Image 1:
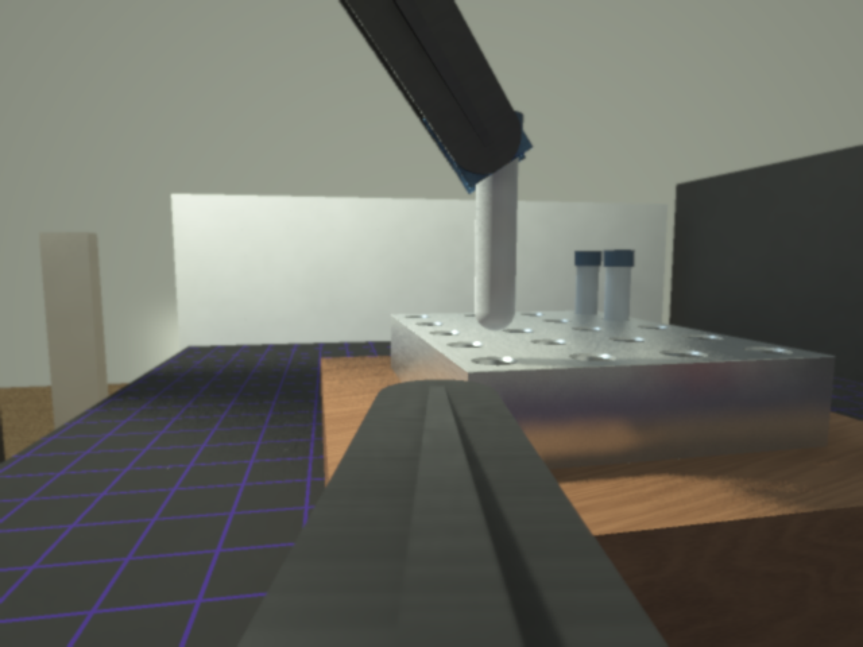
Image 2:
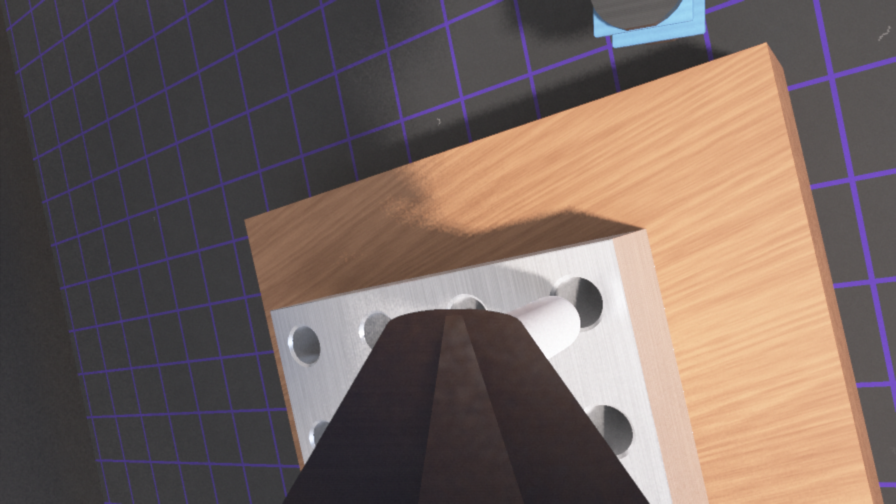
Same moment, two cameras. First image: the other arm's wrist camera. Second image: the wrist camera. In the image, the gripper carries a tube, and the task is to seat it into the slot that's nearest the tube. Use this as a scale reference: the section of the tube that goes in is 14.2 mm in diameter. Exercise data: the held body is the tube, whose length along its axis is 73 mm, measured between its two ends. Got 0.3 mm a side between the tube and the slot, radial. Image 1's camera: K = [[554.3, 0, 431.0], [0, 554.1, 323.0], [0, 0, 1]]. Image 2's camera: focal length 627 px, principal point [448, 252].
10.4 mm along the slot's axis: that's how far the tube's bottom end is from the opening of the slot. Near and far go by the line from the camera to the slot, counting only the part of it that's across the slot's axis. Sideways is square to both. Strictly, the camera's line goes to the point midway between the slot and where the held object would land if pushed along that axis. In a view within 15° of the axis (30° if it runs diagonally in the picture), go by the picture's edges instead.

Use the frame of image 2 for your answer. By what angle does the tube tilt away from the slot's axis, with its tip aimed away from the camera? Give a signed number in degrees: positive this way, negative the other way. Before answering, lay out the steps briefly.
If it were straight, the tube would be seen about 25° from end-on
It's seen about 25° from end-on
Its rear end leans 25 - 25 = 0°
Answer: 0
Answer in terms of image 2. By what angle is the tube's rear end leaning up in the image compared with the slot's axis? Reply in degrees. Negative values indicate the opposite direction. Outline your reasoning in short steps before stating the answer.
Tip at [562, 317]
10 mm back along its center line: [547, 325]
If it were straight, that would be at [547, 325]
The difference has a component of 0.0 px up in the image
At about 3.96 px/mm, that's 0.0 / 3.96 = 0.0 mm
Its rear end leans asin(0.0 / 10) = 0° that way
Answer: 0
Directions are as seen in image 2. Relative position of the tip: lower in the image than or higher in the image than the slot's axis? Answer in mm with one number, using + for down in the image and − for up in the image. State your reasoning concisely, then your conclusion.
Tip at [562, 317], slot at [576, 303]
Gap along the axis ≈ 10.4 mm
Pushed straight in, it lands at [576, 310]
Its miss has a component of 6.3 px down in the image
Scale that way ≈ 3.58 px/mm
Offset = 6.3 / 3.58 = 1.8 mm
Answer: 1.8
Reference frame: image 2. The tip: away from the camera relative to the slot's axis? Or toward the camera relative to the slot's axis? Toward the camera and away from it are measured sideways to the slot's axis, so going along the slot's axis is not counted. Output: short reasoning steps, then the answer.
Image 2: tip at [562, 317], slot at [576, 303]
Image 1: tip at [494, 330], slot at [494, 361]
Let g be the gap along the axis, d the offset away from image 2's camera, and s the offset downward in image 2
s ≈ 1.8 mm
In image 2 it looks 5.1 mm out along the axis: 0.4 g + 0.92 d - 0.01 s = 5.1
In image 1 it looks 10.6 mm out along the axis: 0.98 g + 0.11 d + 0.15 s = 10.6
Solving: g = 10.4 mm, d = 1.0 mm
Answer: Away
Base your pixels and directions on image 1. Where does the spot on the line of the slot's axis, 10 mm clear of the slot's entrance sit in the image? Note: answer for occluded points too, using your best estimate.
[495, 332]
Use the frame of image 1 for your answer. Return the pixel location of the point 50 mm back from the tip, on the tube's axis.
[496, 185]
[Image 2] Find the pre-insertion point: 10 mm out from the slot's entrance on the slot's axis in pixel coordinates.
[563, 309]
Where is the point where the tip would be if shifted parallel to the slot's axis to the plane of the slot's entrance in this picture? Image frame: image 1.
[494, 359]
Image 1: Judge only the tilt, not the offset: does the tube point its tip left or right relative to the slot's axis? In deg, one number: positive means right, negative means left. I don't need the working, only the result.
0
